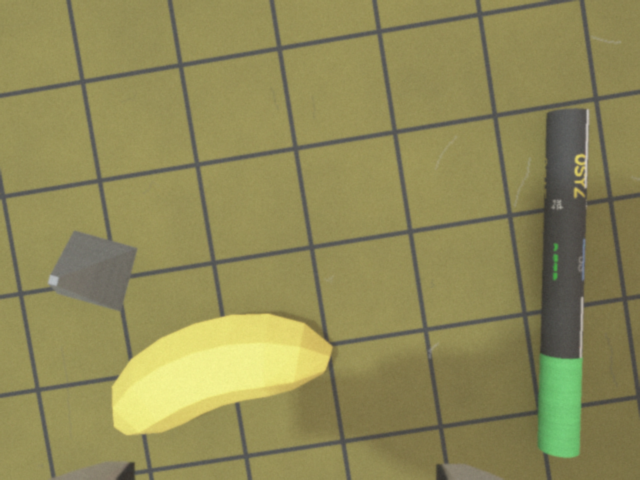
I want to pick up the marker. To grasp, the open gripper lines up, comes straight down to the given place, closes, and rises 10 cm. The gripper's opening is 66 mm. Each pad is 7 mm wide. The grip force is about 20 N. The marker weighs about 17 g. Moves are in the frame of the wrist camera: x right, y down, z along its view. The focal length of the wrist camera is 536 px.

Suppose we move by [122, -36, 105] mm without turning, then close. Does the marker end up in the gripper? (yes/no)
yes

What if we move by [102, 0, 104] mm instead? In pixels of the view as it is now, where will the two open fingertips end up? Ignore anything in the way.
[468, 366] and [629, 366]

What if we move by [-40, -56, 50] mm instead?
[63, 229] and [273, 229]

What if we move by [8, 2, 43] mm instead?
[212, 420] and [432, 421]
